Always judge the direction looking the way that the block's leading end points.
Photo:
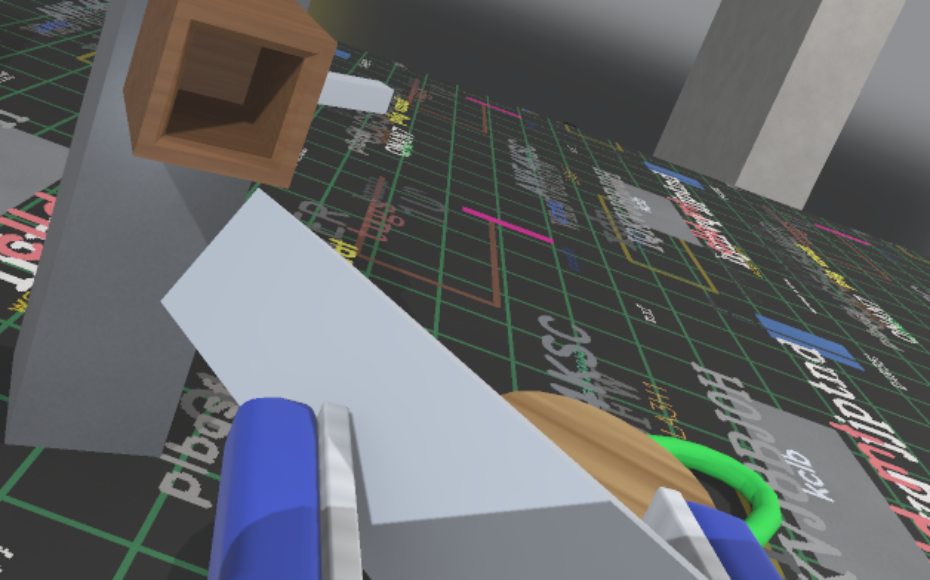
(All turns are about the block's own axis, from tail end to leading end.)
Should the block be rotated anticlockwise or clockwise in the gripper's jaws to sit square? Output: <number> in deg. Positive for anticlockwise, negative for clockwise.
28
